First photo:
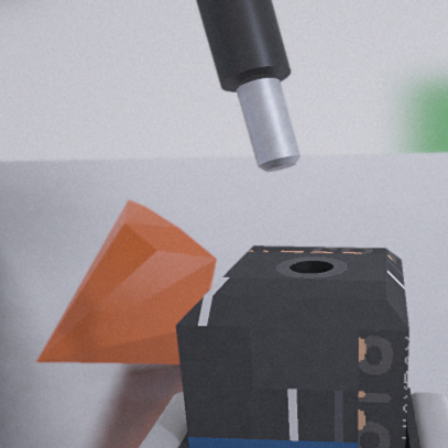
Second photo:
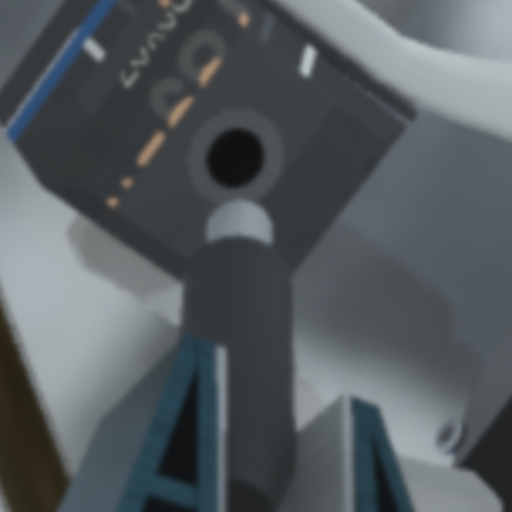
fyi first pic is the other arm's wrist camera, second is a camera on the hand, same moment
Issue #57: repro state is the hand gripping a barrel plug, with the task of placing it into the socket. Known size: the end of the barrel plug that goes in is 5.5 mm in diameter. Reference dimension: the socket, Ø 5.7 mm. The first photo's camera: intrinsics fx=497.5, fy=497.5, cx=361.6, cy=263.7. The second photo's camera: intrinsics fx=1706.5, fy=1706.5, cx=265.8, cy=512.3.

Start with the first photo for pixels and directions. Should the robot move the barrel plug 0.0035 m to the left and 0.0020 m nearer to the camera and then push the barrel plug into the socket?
No. That move goes the wrong way. Swing the barrel plug's rear end 13.7° to the right and 13.0° nearer to the camera, pivoting on its leading end. Move the barrel plug 0.0035 m to the right and 0.0020 m nearer to the camera. Then guide it straight in.
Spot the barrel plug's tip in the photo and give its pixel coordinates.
(281, 167)
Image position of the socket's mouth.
(311, 267)
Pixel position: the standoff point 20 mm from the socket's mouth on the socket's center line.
(307, 104)
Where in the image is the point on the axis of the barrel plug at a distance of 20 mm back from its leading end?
(235, 5)
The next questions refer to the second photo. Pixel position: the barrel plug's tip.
(239, 226)
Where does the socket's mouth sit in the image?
(235, 158)
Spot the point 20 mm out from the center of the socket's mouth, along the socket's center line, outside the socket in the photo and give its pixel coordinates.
(306, 228)
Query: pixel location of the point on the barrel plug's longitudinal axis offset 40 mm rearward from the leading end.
(231, 483)
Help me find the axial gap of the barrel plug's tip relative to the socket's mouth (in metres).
0.0125 m
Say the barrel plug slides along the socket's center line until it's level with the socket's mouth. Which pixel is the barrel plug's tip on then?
(199, 183)
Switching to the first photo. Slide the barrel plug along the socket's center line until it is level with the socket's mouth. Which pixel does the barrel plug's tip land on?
(285, 263)
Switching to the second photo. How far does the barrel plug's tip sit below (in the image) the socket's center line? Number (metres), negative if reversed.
+0.0020
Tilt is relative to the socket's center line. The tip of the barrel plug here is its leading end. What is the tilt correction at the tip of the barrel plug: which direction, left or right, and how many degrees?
Left, 17.9°
